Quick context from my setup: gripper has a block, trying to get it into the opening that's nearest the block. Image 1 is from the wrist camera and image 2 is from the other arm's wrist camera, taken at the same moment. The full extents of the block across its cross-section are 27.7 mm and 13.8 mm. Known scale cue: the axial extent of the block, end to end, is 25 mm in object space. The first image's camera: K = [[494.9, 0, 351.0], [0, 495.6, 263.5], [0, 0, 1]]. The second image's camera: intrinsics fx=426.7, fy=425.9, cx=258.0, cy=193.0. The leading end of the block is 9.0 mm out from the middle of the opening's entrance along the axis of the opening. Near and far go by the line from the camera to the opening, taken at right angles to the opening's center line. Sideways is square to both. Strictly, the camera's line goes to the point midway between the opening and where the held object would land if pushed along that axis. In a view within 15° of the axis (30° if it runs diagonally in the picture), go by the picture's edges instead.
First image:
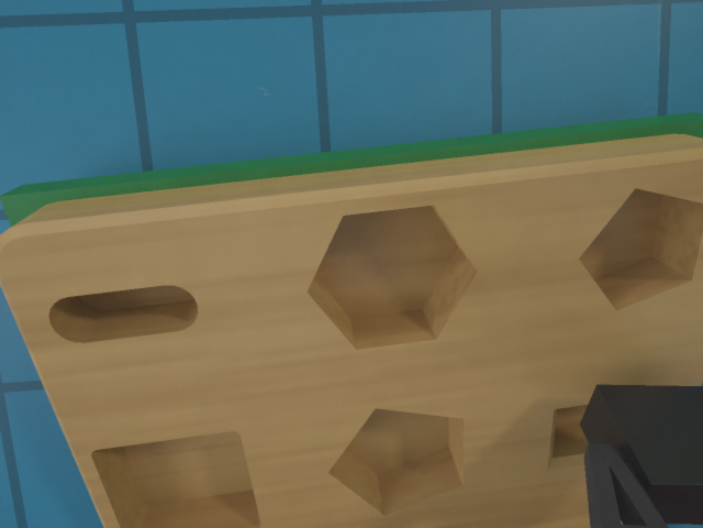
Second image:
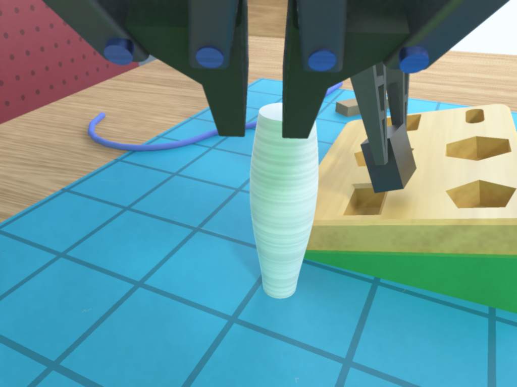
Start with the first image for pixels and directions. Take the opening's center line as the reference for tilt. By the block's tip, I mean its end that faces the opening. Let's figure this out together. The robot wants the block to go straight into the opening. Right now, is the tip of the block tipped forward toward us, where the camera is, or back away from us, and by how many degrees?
Forward toward us, 3 degrees.
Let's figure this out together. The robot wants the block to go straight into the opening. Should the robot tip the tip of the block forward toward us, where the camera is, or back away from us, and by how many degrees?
Back away from us, 3 degrees.
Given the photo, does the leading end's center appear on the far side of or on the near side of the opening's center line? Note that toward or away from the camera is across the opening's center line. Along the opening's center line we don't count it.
Near side
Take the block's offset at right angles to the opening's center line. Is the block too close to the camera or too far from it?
Too close
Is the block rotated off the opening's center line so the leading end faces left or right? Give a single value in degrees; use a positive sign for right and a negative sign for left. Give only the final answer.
11
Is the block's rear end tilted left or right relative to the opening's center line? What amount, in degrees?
11° left
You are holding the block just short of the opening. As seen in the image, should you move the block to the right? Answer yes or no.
No
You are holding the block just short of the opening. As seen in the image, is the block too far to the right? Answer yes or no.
Yes
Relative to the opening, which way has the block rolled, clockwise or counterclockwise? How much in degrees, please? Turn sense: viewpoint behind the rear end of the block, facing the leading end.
6° clockwise
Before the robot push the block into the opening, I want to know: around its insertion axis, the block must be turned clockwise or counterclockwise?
Counterclockwise
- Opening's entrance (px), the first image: x=614, y=431
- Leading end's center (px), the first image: x=645, y=405
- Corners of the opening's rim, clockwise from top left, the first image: x=560, y=414, x=676, y=397, x=664, y=447, x=555, y=463
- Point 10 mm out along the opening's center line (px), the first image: x=638, y=460
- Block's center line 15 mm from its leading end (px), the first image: x=681, y=461
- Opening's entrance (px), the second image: x=364, y=198
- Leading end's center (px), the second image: x=396, y=180
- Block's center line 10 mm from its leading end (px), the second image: x=391, y=161
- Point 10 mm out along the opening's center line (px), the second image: x=362, y=180
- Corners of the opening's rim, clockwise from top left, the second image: x=354, y=185, x=386, y=183, x=377, y=212, x=341, y=213
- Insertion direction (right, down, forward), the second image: [0.24, 0.89, 0.40]
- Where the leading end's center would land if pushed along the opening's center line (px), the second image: x=398, y=196
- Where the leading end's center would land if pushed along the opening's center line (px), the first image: x=622, y=381
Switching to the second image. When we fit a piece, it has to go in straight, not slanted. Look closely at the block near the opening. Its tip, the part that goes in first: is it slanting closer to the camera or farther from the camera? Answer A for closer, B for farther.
A
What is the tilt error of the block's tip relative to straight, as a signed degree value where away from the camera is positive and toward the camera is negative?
-8°
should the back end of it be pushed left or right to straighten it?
right
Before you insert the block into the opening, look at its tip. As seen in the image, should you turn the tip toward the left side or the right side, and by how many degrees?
The left side, 8 degrees
